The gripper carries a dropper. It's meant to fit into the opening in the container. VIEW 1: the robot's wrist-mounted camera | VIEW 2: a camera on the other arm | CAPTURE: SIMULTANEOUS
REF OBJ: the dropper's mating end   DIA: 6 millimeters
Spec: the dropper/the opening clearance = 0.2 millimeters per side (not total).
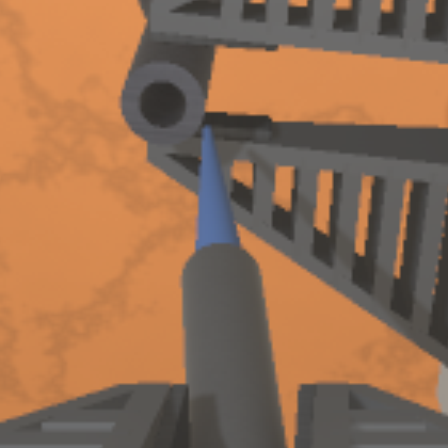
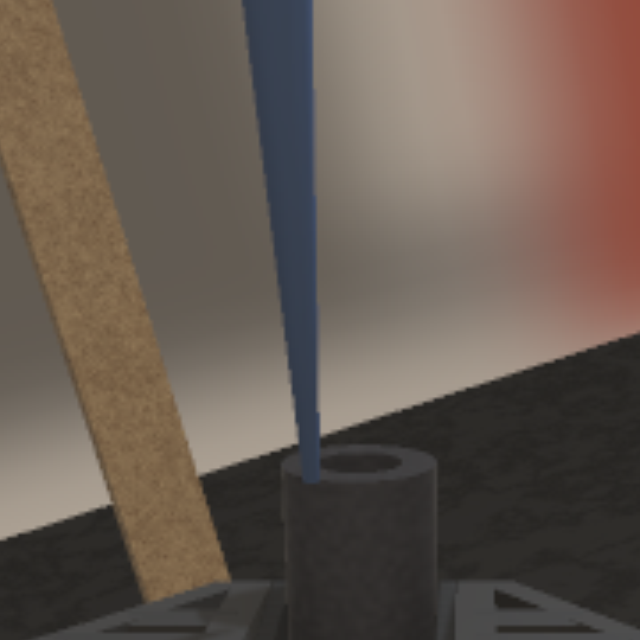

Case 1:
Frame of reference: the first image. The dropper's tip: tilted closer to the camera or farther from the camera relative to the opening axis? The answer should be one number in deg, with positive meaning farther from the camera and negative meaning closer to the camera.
-1

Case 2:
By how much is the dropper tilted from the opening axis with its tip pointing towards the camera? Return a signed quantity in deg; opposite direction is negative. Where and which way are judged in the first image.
1

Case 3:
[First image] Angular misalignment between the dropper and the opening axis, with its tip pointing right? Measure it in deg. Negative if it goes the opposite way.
-5

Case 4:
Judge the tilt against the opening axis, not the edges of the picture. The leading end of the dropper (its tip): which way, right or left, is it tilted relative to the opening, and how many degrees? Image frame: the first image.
Left, 5°

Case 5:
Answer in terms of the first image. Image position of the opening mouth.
[162, 104]

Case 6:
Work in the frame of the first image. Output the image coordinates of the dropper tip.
[207, 130]

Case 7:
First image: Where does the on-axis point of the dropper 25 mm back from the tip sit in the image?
[213, 198]

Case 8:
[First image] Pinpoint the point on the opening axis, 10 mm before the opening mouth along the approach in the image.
[156, 126]

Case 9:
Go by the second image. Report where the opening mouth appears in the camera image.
[359, 462]

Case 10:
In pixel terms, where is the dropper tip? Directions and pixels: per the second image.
[311, 480]

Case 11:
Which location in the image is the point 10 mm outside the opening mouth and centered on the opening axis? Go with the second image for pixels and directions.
[355, 326]

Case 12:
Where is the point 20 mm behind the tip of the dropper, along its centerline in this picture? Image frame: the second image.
[290, 188]

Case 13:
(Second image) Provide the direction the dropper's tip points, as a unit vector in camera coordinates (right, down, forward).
[0.03, 0.90, 0.43]

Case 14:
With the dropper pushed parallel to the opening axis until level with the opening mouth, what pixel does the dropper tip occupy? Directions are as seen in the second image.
[311, 483]

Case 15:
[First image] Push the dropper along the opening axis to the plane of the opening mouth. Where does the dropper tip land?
[207, 129]
